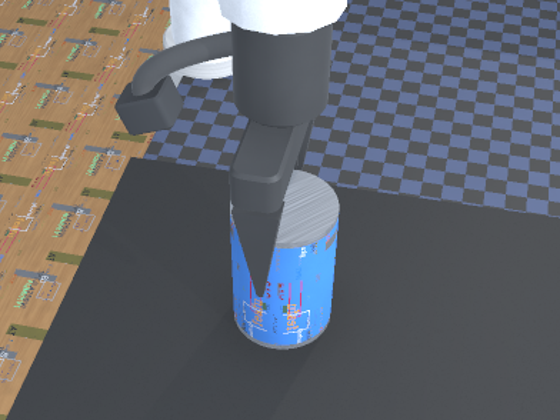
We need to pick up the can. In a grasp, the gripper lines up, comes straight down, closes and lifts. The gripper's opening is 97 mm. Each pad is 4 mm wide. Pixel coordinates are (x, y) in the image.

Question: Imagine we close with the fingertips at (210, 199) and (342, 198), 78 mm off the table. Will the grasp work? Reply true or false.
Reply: false
